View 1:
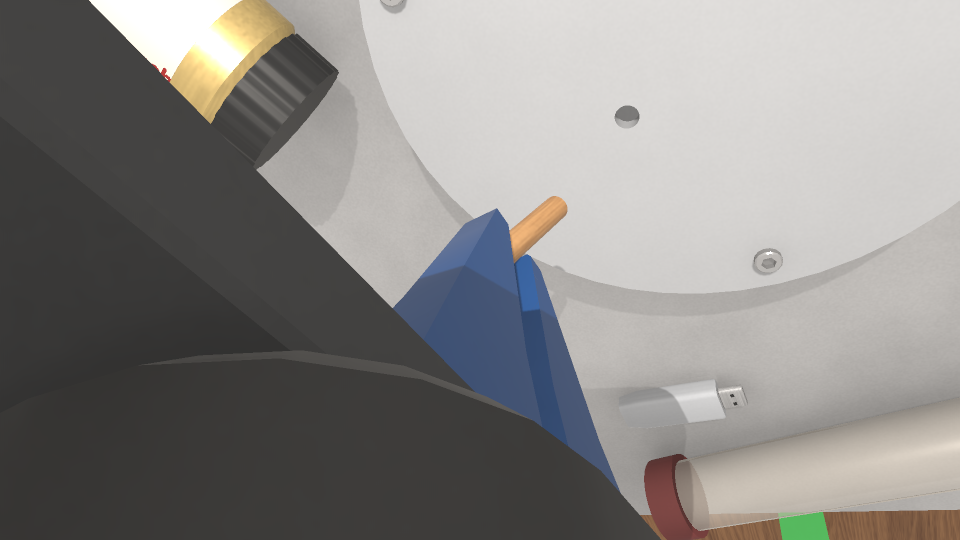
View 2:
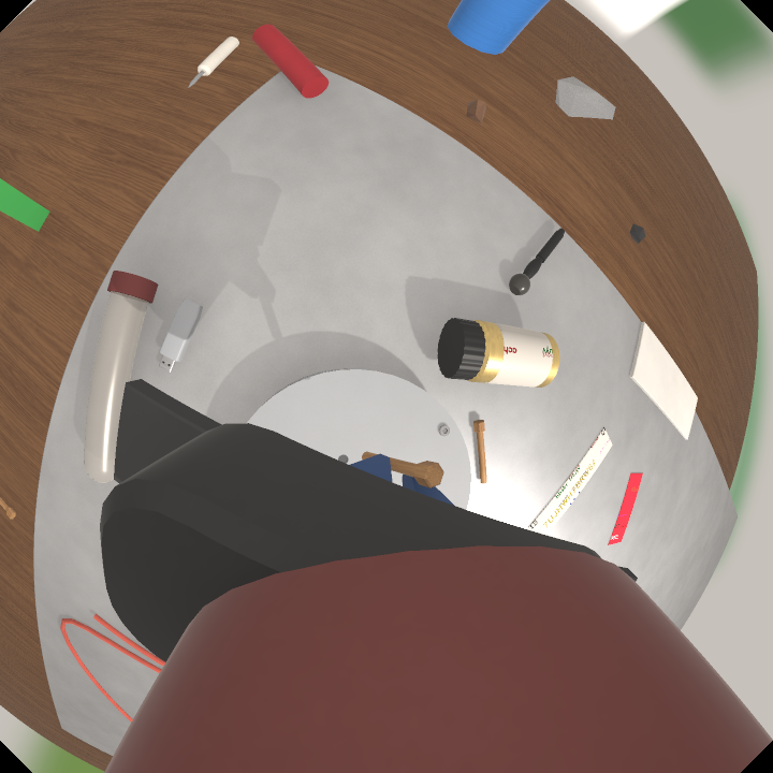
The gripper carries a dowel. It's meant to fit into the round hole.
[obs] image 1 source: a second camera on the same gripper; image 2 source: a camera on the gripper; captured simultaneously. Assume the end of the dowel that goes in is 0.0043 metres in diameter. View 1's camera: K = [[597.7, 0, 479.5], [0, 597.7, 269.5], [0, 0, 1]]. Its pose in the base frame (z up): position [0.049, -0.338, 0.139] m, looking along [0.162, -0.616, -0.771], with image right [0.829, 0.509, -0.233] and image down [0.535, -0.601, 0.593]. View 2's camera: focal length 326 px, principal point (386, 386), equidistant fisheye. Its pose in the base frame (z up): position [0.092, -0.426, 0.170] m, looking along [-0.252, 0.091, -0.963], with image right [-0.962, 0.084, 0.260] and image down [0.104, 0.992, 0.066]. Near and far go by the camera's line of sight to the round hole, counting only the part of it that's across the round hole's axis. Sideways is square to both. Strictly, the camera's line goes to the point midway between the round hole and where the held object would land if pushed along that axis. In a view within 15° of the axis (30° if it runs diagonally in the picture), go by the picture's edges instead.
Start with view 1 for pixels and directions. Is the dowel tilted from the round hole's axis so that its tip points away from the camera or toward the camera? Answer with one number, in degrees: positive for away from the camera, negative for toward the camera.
4.8
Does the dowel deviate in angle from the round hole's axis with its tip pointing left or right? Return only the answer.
right
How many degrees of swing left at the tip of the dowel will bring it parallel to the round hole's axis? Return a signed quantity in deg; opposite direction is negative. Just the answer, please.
17.8
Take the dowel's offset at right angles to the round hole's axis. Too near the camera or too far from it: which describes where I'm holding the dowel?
Too far from it.
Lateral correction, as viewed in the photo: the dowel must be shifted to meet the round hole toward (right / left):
Right
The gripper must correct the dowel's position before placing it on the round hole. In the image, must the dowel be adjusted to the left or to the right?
To the right
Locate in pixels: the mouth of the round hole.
(627, 117)
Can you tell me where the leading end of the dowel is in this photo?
(556, 207)
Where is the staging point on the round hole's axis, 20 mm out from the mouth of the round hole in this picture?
(622, 161)
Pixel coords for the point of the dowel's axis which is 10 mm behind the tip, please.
(530, 230)
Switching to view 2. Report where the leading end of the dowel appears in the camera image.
(366, 457)
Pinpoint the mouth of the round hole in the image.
(343, 459)
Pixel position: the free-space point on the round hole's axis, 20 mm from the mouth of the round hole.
(349, 472)
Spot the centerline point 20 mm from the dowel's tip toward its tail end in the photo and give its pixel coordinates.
(395, 465)
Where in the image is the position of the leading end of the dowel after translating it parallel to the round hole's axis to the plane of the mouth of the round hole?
(353, 439)
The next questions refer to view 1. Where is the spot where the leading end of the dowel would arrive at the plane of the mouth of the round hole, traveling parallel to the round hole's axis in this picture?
(575, 133)
